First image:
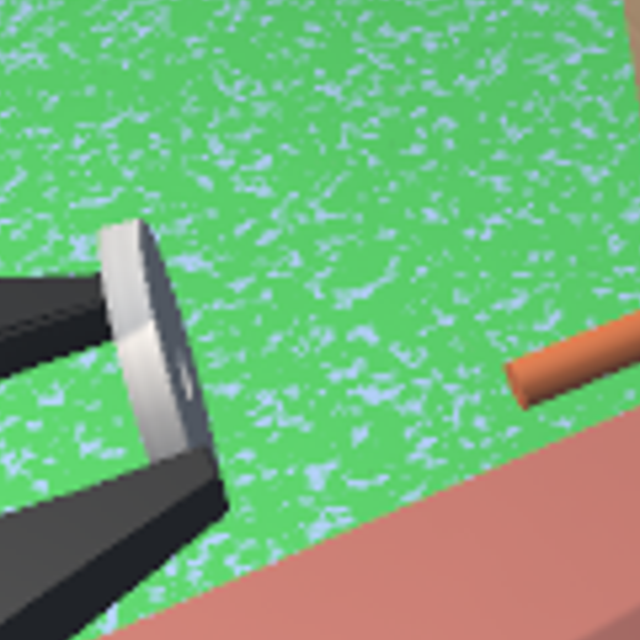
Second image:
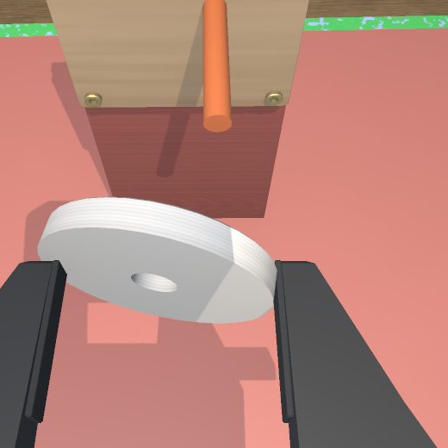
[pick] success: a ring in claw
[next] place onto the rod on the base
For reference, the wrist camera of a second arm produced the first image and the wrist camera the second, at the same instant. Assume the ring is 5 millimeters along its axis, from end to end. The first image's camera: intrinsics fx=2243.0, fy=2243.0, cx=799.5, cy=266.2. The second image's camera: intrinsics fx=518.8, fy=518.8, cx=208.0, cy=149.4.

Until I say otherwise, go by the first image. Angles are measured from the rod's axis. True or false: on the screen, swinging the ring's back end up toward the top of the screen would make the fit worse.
True
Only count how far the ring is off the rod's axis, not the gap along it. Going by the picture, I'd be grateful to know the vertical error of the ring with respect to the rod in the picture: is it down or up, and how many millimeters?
Up, 17.5 mm
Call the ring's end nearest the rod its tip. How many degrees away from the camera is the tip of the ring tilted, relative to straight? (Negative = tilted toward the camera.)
-9.5°
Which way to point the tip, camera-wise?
Away from the camera.
